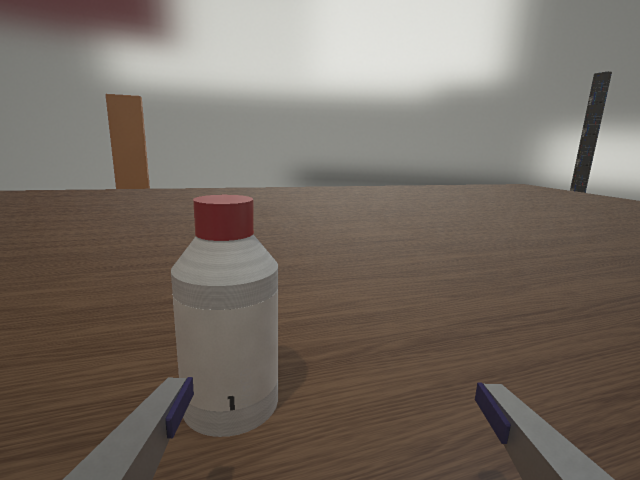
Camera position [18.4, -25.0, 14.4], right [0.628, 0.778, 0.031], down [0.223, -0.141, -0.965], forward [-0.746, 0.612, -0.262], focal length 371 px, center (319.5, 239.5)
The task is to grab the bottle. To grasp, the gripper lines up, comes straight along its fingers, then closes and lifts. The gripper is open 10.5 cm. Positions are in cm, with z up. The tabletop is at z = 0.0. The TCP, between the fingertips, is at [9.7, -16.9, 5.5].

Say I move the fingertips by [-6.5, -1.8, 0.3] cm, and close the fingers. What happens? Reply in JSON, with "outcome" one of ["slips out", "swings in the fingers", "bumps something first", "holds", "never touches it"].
{"outcome": "slips out"}
